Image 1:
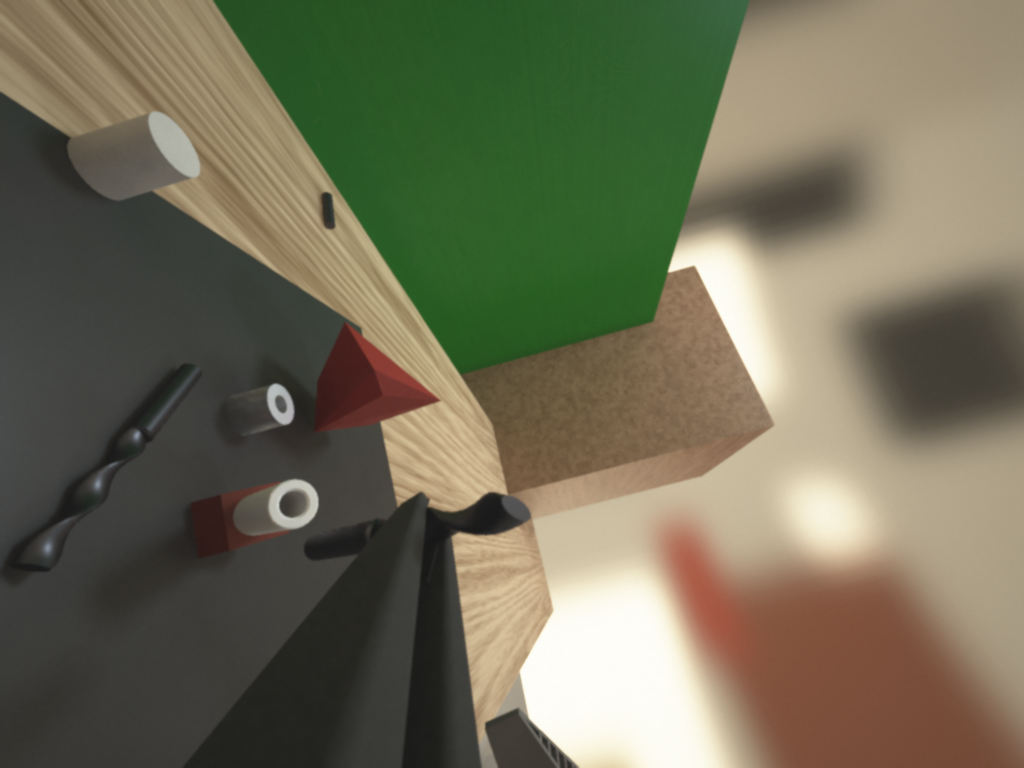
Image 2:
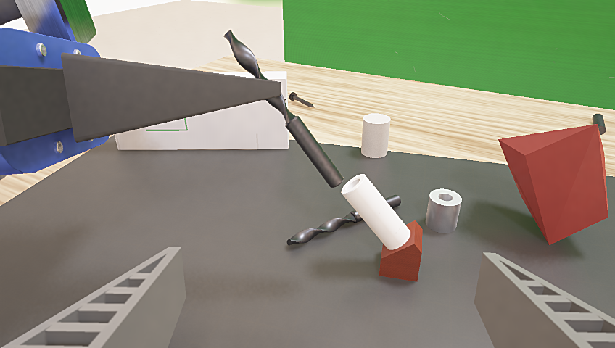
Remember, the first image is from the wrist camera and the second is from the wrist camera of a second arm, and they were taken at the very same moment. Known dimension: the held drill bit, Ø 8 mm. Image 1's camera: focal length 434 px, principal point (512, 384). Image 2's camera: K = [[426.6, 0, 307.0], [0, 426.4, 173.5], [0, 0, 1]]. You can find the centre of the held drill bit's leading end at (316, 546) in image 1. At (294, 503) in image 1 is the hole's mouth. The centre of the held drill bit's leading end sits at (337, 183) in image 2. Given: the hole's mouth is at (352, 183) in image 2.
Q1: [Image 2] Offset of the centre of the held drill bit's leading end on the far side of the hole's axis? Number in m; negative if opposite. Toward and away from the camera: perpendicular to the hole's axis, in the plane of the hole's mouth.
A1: -0.013
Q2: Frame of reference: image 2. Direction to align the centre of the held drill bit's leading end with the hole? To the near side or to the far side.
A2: far side
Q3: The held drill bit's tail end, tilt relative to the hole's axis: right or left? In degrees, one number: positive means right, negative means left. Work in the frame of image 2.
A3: +3.3
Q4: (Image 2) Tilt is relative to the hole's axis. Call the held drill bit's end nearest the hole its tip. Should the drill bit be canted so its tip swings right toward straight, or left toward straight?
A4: Right
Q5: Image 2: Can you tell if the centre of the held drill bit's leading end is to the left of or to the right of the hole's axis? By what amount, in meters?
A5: 0.006 m left
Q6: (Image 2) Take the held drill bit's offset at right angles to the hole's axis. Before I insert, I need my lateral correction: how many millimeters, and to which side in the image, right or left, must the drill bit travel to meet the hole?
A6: 6 mm, right
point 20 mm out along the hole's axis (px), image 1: (318, 497)
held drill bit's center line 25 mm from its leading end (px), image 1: (355, 539)
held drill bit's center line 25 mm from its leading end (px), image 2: (307, 142)
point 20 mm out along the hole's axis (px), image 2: (329, 154)
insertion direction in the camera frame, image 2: [0.63, 0.74, 0.25]
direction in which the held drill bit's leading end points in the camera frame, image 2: [0.58, 0.78, 0.24]
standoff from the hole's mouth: 0.010 m
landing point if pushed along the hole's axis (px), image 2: (349, 197)
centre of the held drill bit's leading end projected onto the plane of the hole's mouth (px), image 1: (304, 547)
